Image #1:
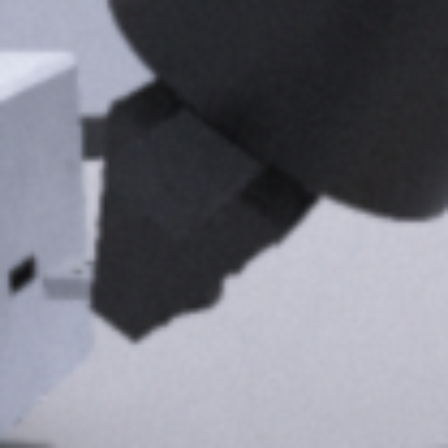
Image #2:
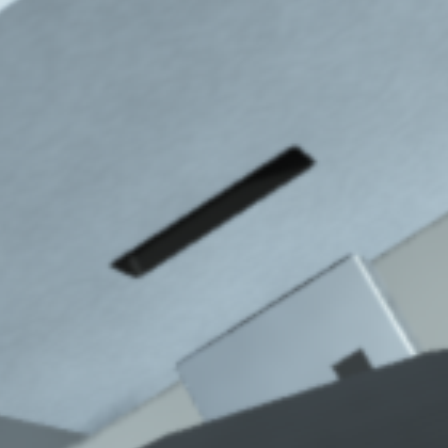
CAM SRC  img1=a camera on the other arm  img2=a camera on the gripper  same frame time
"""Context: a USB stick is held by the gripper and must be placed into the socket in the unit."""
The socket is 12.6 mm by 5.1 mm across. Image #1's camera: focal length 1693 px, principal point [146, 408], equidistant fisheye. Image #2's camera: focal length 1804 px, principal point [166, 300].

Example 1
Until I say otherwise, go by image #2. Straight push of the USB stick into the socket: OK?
Yes. It's lined up and straight, so guide it straight in.
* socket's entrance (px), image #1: [22, 274]
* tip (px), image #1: [56, 277]
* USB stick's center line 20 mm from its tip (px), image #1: [156, 283]
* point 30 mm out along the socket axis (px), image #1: [173, 283]
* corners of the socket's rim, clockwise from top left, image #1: [8, 271], [35, 252], [36, 277], [10, 298]
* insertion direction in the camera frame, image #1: [-0.94, -0.08, 0.33]
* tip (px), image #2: [273, 313]
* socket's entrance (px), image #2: [213, 214]
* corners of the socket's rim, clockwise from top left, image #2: [106, 265], [295, 143], [318, 163], [137, 280]
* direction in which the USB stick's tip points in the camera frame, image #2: [-0.46, -0.84, 0.29]
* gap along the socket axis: 6.7 mm
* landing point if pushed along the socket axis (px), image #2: [216, 213]
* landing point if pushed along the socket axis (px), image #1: [23, 275]
